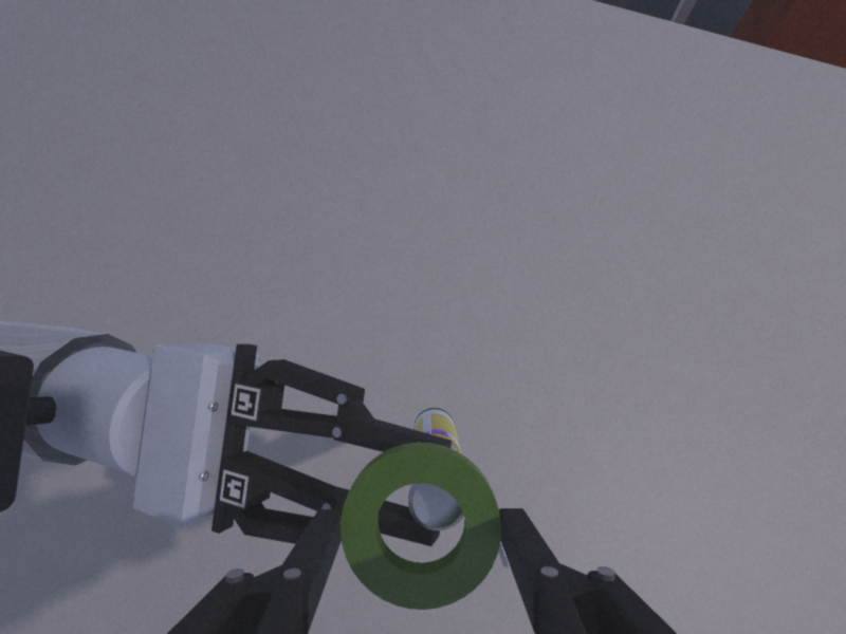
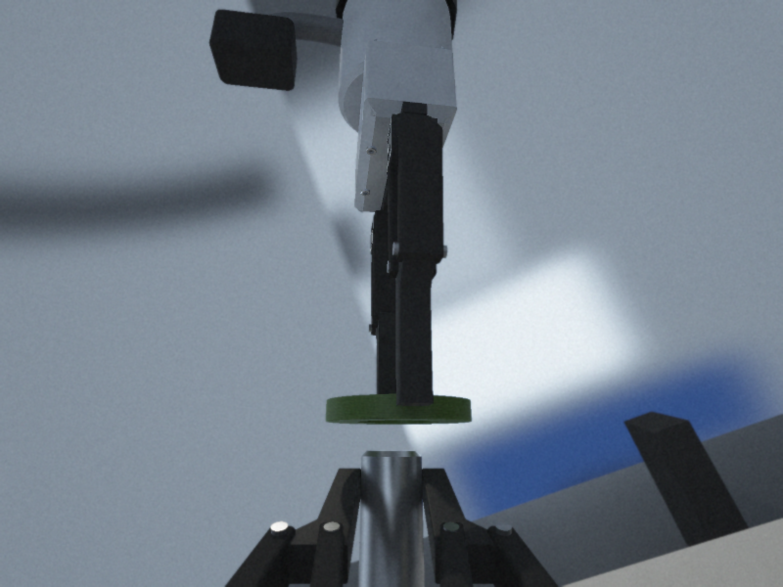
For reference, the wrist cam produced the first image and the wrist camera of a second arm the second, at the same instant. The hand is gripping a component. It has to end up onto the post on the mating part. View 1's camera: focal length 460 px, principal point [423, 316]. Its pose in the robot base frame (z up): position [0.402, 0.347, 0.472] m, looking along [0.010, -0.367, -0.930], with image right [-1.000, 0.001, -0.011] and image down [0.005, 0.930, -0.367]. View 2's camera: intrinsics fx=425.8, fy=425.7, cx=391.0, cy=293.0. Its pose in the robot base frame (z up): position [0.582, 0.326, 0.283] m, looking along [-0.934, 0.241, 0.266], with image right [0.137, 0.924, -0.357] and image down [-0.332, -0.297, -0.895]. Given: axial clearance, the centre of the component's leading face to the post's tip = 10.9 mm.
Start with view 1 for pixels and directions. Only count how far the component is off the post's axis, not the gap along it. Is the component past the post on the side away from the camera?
Yes
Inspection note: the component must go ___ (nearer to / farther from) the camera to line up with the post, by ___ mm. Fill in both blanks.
Nearer to, 1.9 mm
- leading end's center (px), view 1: [421, 519]
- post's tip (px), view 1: [438, 502]
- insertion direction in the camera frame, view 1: [0.01, 0.01, 1.00]
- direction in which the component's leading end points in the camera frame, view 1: [0.02, 0.01, 1.00]
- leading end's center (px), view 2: [398, 422]
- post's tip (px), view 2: [391, 450]
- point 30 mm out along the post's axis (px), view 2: [391, 376]
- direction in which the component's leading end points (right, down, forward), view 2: [0.00, 0.95, -0.33]
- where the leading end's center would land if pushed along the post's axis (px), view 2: [398, 450]
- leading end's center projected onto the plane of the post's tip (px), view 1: [421, 507]
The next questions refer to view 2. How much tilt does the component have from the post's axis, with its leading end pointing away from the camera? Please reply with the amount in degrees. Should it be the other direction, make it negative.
+0.4
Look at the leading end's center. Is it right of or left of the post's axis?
right
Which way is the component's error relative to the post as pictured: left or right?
Right
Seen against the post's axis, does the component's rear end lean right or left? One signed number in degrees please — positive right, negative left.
+0.1
